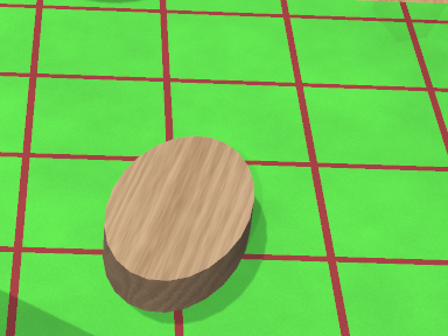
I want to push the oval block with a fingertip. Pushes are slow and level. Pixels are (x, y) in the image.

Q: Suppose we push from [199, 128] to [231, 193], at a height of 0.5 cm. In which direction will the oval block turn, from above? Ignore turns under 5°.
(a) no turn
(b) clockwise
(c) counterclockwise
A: b

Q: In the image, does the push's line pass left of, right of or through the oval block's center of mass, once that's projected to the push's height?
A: Right of it

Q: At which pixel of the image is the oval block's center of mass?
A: [179, 219]
